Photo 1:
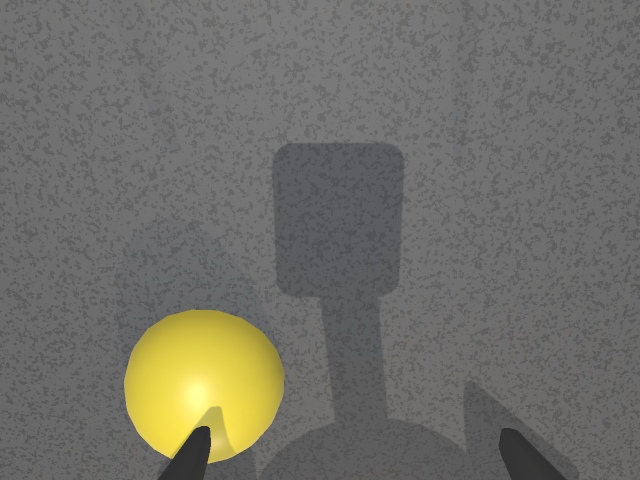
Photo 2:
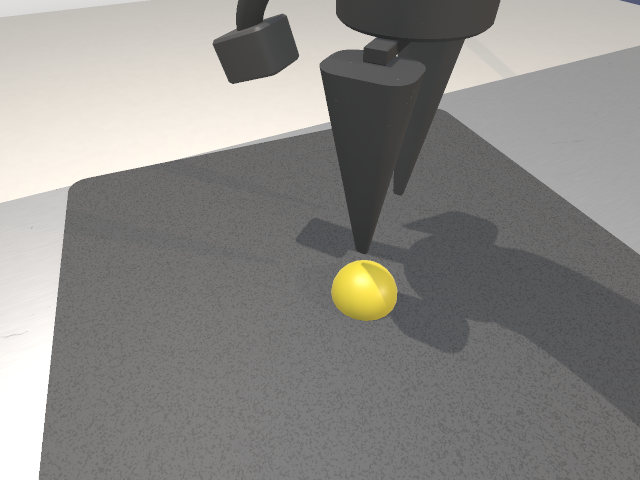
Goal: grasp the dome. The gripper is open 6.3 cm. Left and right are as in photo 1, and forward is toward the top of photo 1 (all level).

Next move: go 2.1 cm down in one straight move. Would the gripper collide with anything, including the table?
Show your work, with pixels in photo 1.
Path of the gripper's tip: (355, 437) to (349, 379)
Height above the table: 3.0 cm to 0.9 cm
After 1.0 cm, a finger hits the dome at (210, 415).
Answer: Yes
